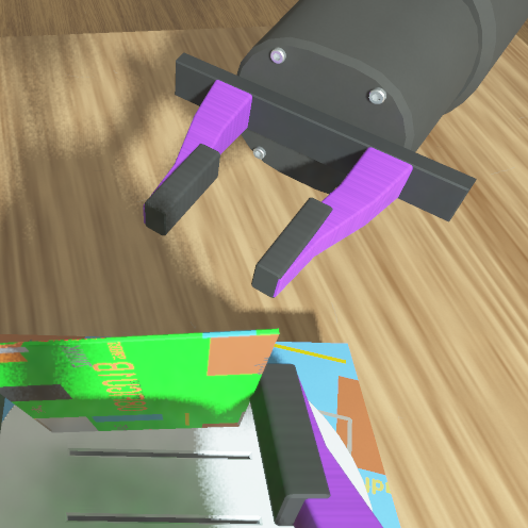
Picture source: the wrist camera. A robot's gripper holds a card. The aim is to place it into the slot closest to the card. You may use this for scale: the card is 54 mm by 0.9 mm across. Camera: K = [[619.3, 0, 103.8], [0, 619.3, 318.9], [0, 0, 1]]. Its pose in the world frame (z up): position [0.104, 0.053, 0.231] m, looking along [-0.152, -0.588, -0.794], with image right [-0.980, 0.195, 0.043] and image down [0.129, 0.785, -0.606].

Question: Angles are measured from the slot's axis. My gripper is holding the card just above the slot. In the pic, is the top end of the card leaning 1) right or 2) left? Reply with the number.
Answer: 2
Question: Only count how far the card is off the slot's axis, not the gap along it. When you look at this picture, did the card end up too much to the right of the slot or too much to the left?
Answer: left
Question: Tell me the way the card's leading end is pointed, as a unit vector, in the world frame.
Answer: [-0.23, -0.27, -0.94]
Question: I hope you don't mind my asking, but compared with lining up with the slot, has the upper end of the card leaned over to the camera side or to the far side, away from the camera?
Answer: Camera side
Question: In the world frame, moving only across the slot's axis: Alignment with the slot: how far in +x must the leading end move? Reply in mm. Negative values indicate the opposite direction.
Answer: -5.2
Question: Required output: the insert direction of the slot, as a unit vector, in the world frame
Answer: [0.00, 0.00, -1.00]
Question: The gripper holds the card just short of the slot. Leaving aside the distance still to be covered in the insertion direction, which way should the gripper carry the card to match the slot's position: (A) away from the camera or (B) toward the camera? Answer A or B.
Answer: B
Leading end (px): [144, 428]
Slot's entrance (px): [160, 454]
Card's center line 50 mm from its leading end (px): [127, 389]
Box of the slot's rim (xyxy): [72, 450, 247, 458]
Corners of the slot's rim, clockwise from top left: [73, 450], [246, 453], [247, 458], [72, 454]
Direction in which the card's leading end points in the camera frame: [0.13, 0.33, 0.94]
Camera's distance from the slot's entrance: 19.1 cm
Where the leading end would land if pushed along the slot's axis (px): [140, 445]
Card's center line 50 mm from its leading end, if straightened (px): [164, 324]
